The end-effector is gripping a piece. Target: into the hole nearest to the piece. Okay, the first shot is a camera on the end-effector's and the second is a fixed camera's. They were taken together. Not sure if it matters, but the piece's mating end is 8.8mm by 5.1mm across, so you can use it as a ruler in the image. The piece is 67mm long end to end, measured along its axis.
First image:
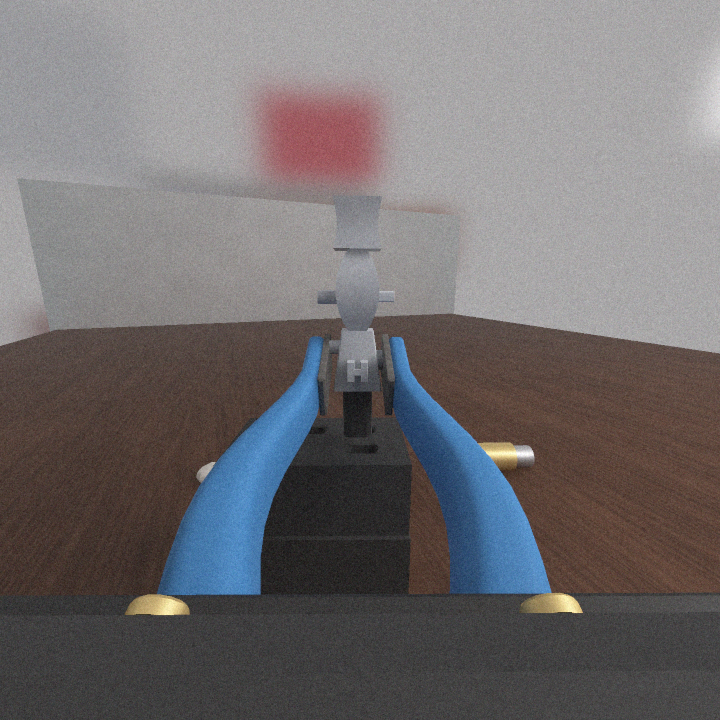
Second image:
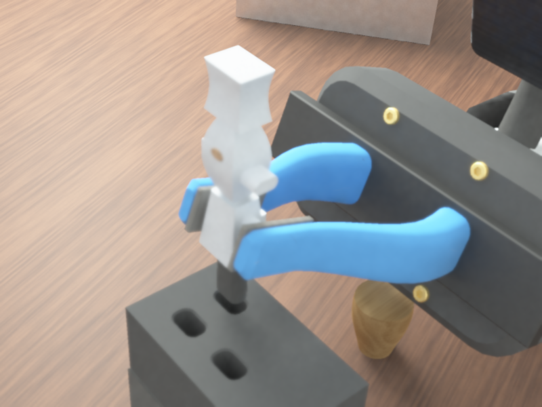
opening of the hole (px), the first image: (361, 448)
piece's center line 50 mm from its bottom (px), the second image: (237, 131)

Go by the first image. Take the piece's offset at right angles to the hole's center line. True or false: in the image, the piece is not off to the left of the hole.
False

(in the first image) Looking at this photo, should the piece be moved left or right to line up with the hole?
It should be moved right.
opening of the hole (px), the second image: (231, 300)
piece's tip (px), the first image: (357, 433)
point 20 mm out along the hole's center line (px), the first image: (361, 386)
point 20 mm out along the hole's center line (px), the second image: (232, 243)
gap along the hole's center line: 4.4 mm

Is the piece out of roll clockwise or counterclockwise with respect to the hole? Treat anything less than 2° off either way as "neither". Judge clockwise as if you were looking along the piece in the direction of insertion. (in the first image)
neither
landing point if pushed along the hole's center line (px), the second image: (231, 304)
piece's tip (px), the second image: (231, 292)
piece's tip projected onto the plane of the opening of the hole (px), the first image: (357, 446)

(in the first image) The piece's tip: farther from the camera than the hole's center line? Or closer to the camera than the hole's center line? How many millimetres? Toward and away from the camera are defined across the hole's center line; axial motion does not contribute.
farther, 0.8 mm

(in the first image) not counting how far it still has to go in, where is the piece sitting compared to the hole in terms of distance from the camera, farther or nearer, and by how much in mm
farther, 0.8 mm
